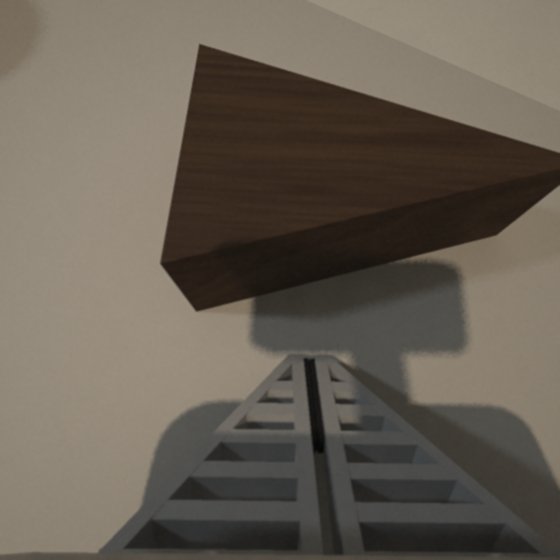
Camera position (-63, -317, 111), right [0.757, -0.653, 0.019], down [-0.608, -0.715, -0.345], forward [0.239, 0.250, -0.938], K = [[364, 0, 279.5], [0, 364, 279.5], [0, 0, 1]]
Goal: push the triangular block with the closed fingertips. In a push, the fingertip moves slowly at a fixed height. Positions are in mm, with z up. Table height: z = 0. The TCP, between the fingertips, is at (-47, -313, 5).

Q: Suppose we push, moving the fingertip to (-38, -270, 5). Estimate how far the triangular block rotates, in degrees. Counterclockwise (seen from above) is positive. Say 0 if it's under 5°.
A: -24

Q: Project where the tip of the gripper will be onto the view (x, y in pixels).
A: (238, 240)

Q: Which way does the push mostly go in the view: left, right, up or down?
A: up

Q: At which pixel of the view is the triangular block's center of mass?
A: (310, 192)

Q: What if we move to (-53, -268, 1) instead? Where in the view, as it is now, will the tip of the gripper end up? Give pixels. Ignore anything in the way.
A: (199, 270)

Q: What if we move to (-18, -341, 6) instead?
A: (447, 370)

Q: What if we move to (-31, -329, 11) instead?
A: (392, 367)

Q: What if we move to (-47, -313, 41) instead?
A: (326, 339)
